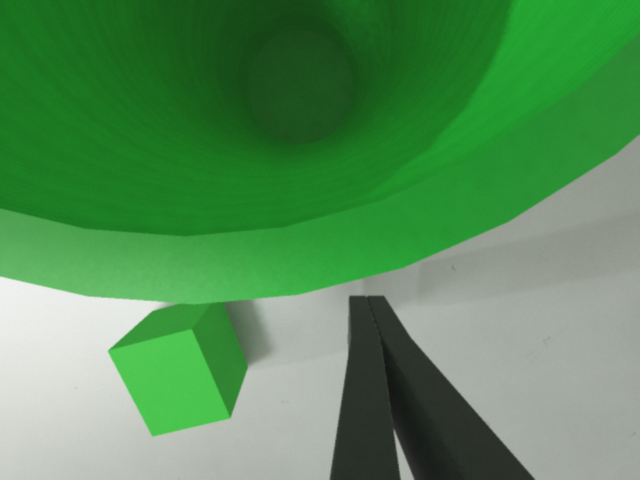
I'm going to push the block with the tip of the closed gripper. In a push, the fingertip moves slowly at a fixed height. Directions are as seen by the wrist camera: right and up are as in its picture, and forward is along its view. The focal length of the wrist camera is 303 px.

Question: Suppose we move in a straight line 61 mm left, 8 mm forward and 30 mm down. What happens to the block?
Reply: It slides, and turns clockwise by about 35° (seen from above).

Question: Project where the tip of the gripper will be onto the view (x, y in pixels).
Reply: (208, 389)

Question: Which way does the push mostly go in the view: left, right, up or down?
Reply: left

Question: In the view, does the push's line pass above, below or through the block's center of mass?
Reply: Below it

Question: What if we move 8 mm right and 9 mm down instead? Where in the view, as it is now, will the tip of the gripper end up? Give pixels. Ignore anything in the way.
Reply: (388, 341)

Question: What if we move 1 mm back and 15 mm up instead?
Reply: (366, 278)

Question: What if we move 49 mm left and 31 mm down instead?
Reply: (232, 402)

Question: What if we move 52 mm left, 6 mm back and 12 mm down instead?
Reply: (219, 357)
